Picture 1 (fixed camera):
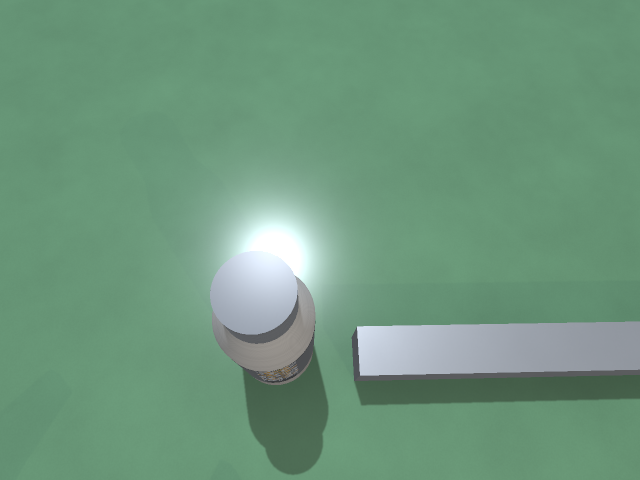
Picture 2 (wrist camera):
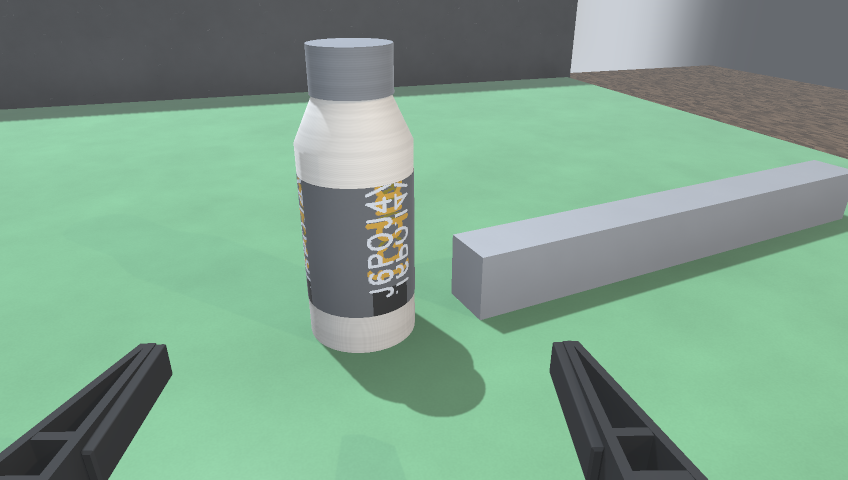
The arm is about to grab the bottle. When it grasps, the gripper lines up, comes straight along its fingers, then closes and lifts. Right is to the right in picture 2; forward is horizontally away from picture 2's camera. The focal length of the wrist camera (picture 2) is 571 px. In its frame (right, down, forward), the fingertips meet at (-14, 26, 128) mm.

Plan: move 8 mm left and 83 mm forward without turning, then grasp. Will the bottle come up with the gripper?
Yes

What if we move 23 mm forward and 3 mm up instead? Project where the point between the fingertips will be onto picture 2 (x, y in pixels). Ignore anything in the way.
(369, 295)

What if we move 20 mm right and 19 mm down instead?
(447, 421)

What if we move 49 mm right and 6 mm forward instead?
(573, 342)

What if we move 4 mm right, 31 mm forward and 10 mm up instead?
(387, 255)

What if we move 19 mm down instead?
(364, 423)

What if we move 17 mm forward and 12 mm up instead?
(365, 273)

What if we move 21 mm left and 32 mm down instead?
(280, 464)
